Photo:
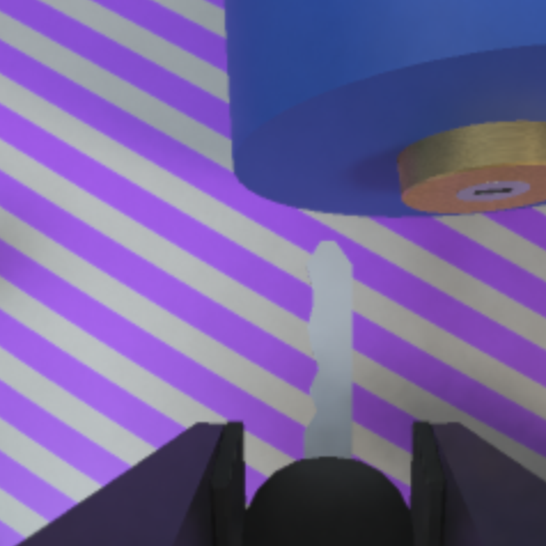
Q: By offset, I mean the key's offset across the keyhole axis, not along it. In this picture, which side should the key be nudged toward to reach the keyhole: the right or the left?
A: It should be nudged toward the right.
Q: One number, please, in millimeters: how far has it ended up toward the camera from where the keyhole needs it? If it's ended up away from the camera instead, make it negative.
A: +28.5 mm
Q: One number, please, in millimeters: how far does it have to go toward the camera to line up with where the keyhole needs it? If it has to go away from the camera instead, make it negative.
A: -28.5 mm
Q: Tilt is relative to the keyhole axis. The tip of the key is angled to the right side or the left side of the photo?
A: It is angled to the right side.
